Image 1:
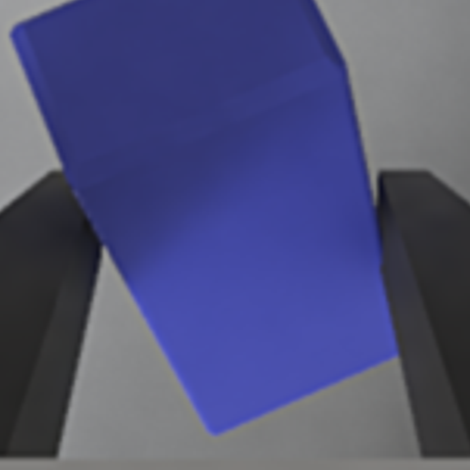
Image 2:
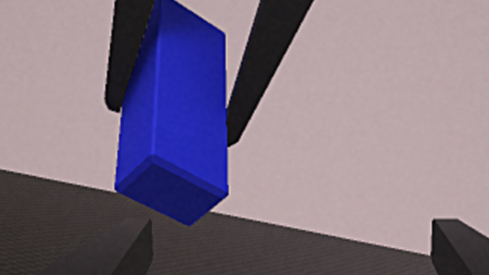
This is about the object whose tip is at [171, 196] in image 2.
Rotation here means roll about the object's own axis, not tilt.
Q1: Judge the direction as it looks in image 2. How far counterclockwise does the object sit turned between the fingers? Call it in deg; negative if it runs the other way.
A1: -22
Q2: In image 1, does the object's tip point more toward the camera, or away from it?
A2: away
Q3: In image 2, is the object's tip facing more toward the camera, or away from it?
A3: toward
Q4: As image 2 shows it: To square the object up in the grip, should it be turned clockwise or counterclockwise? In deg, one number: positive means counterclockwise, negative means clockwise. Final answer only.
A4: 22
